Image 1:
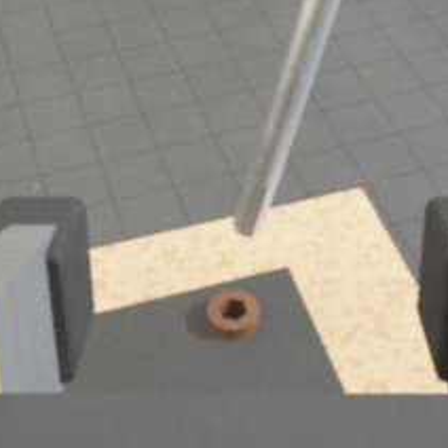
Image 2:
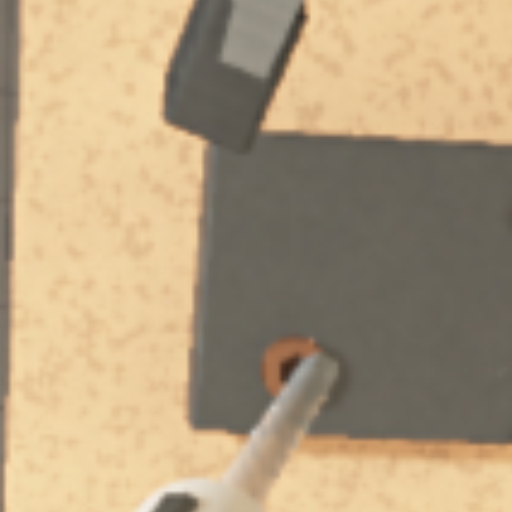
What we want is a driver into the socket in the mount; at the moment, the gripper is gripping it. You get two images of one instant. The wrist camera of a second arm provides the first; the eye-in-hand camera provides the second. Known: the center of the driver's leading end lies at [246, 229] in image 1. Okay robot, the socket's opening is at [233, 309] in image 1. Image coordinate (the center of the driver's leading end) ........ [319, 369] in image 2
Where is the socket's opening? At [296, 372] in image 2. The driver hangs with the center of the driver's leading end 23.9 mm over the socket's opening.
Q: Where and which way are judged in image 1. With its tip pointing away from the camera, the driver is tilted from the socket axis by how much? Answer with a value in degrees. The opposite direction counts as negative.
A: -6
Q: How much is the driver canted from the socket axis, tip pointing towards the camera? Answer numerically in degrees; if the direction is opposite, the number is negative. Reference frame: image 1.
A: 6
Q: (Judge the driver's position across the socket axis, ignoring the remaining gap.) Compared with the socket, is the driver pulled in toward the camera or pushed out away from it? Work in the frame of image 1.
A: Pulled in
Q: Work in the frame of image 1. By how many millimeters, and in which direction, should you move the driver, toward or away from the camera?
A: 3.9 mm away from the camera
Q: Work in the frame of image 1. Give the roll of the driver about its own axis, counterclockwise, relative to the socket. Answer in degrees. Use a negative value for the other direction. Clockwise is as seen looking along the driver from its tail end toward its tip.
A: 3
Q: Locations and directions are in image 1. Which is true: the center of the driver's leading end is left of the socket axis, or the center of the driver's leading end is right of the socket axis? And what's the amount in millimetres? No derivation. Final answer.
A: Right, 2.7 mm
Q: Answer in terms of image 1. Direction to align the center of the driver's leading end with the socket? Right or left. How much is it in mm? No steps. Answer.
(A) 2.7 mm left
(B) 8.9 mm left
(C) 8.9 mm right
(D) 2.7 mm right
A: A
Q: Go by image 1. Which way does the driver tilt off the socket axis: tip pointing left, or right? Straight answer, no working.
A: Left
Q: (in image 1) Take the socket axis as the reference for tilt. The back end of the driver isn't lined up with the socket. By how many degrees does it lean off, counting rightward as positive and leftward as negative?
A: +16°
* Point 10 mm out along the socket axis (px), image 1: [231, 271]
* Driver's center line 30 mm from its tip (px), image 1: [300, 61]
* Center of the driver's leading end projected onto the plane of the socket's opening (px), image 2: [288, 339]
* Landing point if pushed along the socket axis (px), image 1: [248, 326]
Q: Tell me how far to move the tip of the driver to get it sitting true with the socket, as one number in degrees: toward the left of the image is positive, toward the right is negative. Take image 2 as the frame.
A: 17°
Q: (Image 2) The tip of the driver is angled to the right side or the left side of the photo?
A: It is angled to the right side.
